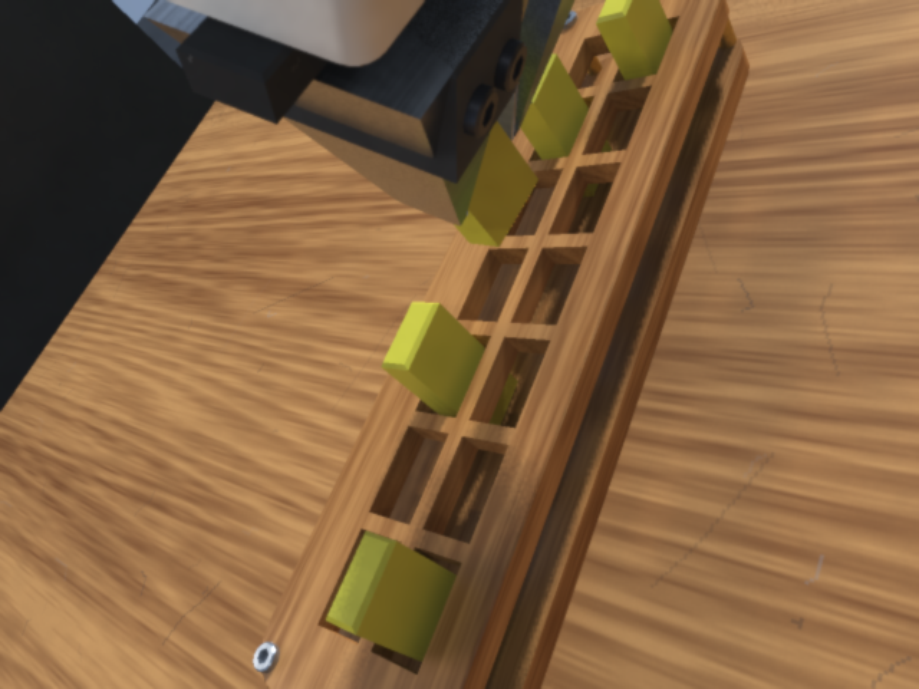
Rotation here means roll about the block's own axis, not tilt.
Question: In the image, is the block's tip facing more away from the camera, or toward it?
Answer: away
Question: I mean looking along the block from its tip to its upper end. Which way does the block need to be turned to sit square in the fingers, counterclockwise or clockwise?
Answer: clockwise
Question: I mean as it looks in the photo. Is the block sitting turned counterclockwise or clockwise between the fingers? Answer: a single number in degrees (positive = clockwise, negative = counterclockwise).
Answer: 7
